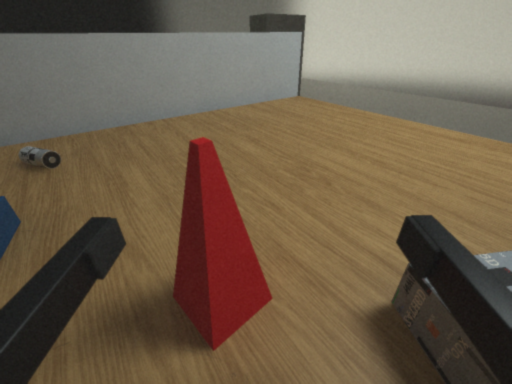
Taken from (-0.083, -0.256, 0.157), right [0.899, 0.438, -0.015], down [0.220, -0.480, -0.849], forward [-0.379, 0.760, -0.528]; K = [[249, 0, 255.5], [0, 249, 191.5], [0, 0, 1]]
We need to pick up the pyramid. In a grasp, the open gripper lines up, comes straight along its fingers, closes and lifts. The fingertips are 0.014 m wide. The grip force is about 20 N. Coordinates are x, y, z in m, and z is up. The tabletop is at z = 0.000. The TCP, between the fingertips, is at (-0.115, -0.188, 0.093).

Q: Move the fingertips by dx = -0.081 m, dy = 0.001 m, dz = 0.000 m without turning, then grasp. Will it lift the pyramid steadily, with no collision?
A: No

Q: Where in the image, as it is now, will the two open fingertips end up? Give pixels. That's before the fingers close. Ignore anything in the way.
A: (14, 186) and (223, 185)
